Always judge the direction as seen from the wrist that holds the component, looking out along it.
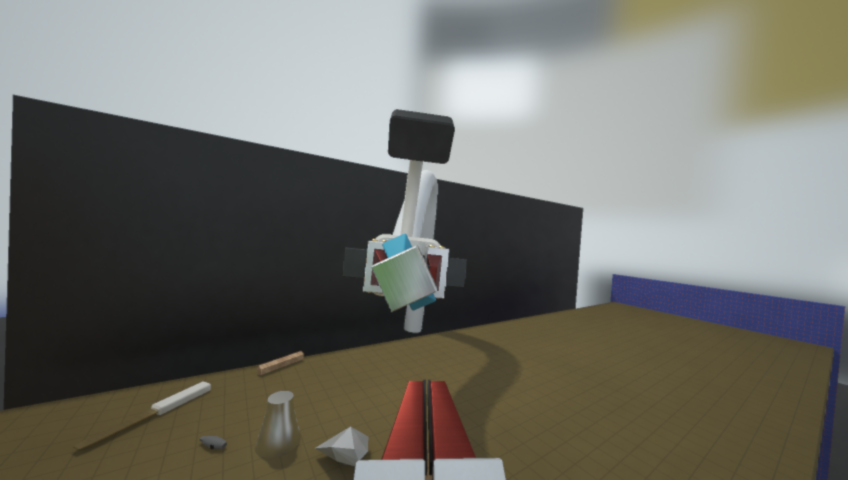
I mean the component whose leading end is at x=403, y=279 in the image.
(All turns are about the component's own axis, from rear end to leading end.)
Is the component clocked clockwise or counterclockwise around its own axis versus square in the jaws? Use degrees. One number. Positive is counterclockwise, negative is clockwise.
-30
